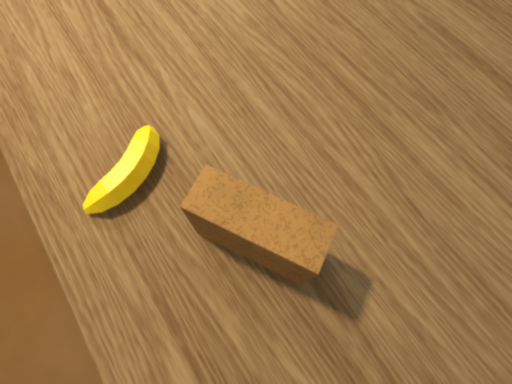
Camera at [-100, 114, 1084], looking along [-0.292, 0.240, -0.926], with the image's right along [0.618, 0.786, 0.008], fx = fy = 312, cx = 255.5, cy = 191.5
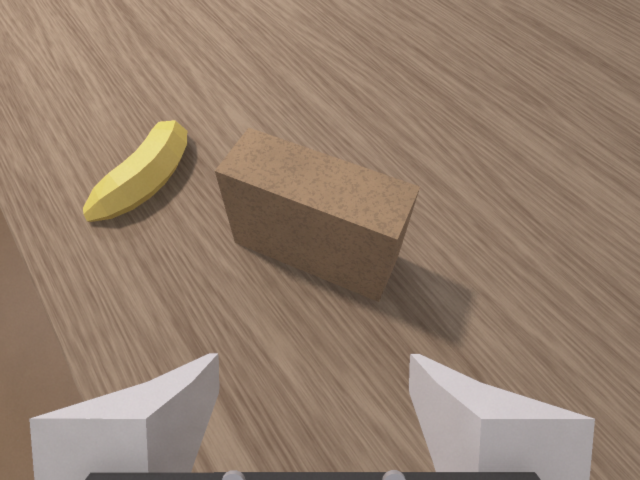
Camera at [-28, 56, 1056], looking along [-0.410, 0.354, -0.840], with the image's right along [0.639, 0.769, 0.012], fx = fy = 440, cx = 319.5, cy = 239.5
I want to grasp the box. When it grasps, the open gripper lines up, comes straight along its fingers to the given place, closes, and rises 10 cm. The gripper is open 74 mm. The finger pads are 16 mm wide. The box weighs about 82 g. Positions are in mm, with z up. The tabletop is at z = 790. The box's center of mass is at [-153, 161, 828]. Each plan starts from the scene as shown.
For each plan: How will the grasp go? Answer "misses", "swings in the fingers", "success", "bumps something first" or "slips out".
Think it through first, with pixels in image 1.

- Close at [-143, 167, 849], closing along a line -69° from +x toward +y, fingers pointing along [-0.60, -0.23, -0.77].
Open fingertips: [247, 269] and [294, 190]
Their height above the table: 59 mm
Way in: clear.
The fingers overlap it by 29 mm from their tips.
Width at the pads: 41 mm
Once gripped, the pads press on it head-on.
Weight: about 82 g
Center of mass: [257, 229]
The pads can hold that.
Answer: success

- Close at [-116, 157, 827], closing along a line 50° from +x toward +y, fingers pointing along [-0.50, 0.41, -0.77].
Open fingertips: [236, 267] and [328, 269]
Their height above the table: 37 mm
Way in: clear.
The fingers overlap it by 21 mm from their tips.
They meet a corner or a slope.
That's too steep for friction to hold.
Answer: slips out

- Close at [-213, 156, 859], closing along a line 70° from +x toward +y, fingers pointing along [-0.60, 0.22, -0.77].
Open fingertips: [162, 178] and [251, 153]
Their height above the table: 69 mm
Way in: clear.
The fingers overlap it by 16 mm from their tips.
They meet a corner or a slope.
That's too steep for friction to hold.
Answer: slips out

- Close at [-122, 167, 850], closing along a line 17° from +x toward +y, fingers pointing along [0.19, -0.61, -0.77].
Open fingertips: [250, 221] and [333, 276]
Their height above the table: 60 mm
Way in: a finger hits the box at [266, 192].
Answer: bumps something first

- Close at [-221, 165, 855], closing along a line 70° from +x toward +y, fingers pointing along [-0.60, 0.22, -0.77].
Open fingertips: [168, 167] and [254, 143]
Their height above the table: 65 mm
Way in: clear.
The fingers overlap it by 22 mm from their tips.
They meet a corner or a slope.
That's too steep for friction to hold.
Answer: slips out
